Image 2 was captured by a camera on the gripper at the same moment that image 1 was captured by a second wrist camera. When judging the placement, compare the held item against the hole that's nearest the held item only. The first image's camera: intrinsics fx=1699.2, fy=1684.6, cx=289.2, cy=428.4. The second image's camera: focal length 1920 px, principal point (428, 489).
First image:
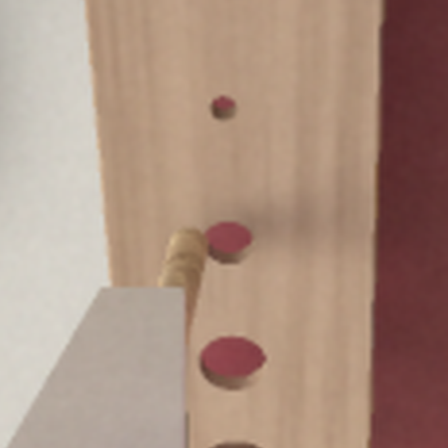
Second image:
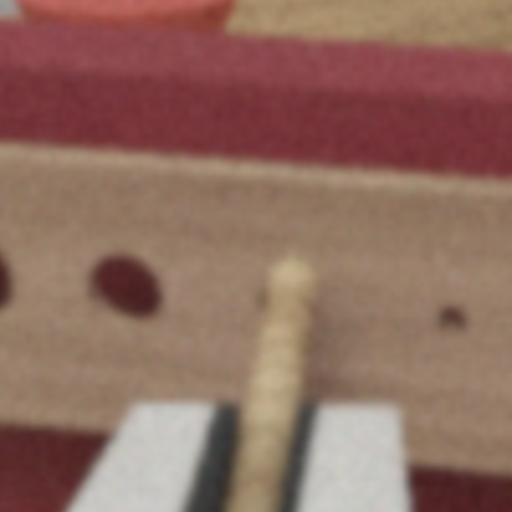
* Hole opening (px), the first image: (228, 243)
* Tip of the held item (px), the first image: (189, 245)
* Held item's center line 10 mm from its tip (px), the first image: (181, 278)
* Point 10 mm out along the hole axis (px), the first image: (224, 292)
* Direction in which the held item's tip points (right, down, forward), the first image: [0.03, -0.45, 0.89]
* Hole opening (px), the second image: (286, 305)
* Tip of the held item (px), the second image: (292, 280)
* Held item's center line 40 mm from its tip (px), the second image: (263, 462)
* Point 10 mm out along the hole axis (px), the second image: (258, 345)
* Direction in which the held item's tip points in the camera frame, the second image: [-0.01, -0.46, 0.89]
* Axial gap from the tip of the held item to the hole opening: 3.1 mm
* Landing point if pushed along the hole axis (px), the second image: (300, 268)
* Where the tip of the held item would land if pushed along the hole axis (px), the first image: (191, 230)
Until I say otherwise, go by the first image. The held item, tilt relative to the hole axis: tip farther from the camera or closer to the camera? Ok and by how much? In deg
Farther, 11.9°
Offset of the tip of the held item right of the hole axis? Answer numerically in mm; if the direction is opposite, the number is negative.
-4.3
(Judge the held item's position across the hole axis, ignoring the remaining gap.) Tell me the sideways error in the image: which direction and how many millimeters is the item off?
Left, 4.3 mm
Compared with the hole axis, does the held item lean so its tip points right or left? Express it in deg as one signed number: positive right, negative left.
2.2
